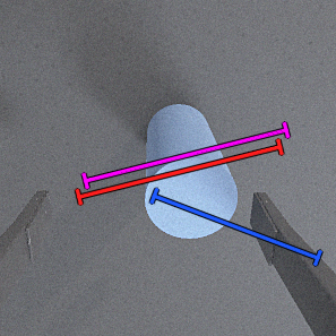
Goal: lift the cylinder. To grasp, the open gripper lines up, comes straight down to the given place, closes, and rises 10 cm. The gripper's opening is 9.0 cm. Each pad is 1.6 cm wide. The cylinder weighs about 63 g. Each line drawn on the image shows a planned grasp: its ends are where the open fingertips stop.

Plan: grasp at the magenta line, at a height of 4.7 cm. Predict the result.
It's held firmly, and lifts cleanly.
